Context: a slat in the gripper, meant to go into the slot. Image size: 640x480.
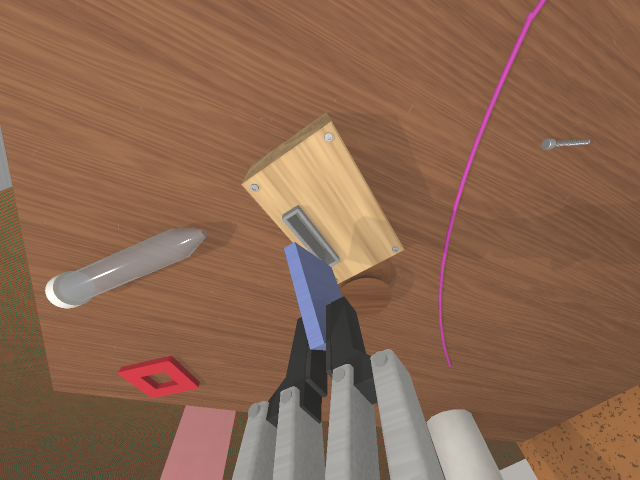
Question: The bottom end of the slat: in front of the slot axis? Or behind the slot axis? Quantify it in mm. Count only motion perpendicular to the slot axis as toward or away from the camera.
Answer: 0.7 mm in front
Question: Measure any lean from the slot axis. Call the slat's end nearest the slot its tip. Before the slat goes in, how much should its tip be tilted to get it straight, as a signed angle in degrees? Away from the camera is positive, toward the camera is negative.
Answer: +22°
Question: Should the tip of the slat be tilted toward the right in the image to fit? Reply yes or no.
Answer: yes
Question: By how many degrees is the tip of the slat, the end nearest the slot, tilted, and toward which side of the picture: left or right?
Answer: 13° to the left
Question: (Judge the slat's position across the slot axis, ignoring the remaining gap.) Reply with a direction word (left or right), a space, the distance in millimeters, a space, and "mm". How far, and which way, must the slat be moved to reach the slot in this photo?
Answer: right 2.0 mm
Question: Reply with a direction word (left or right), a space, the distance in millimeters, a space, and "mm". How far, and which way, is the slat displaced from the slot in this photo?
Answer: left 2.0 mm
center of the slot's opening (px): [312, 242]
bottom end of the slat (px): [310, 258]
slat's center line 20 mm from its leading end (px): [320, 288]
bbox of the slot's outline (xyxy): [286, 213, 335, 266]
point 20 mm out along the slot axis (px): [314, 261]
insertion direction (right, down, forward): [-0.08, -0.55, 0.83]
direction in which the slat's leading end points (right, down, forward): [-0.30, -0.79, 0.54]
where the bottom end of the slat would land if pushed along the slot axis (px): [309, 241]
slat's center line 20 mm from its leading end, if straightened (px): [311, 282]
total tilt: 25°
